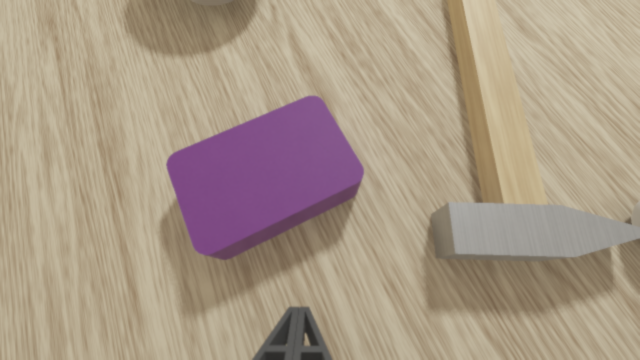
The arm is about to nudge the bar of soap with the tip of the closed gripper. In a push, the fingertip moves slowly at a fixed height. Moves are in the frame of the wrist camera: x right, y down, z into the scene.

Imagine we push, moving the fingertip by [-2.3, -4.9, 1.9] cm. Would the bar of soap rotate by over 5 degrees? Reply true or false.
true

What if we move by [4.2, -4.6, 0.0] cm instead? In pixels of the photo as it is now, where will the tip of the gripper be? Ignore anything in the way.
[400, 207]

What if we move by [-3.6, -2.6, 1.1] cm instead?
[221, 249]

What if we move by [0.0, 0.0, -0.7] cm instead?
[298, 325]

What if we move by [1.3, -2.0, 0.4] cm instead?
[330, 266]

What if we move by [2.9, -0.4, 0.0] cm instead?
[368, 308]
